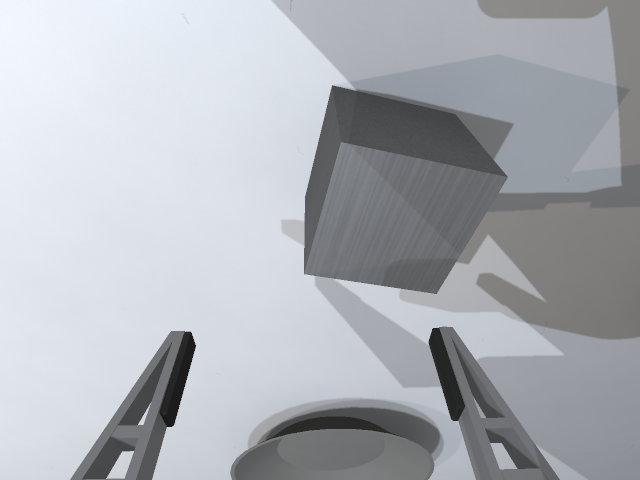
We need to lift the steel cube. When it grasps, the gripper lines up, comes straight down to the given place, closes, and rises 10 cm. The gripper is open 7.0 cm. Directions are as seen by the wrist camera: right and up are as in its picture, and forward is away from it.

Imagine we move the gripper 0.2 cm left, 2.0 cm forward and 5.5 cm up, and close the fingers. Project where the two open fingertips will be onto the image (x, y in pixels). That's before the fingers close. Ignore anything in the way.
(207, 166) and (406, 165)

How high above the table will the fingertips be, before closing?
1.5 cm

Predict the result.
A finger hits the steel cube on the way in.

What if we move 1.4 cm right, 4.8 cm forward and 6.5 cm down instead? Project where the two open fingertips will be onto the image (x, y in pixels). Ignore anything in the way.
(265, 461) and (429, 457)

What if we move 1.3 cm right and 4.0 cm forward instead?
(258, 312) and (432, 309)

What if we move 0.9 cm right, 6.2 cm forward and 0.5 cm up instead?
(258, 292) and (409, 290)

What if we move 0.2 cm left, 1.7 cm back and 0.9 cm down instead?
(161, 390) and (439, 385)

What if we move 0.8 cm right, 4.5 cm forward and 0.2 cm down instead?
(249, 314) and (417, 312)

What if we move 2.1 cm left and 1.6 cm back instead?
(91, 354) and (366, 349)

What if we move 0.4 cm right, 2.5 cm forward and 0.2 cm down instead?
(229, 325) and (420, 322)

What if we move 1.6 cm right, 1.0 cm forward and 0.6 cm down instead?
(255, 347) and (470, 344)
